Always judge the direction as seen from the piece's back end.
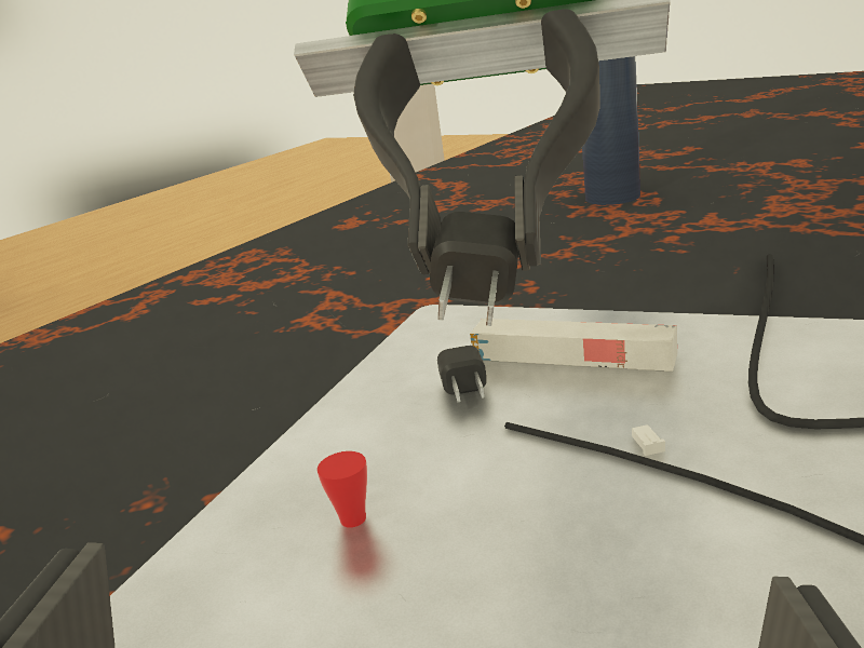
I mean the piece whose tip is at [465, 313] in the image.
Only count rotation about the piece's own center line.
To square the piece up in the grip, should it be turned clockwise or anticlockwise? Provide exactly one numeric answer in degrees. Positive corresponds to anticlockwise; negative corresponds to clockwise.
-12
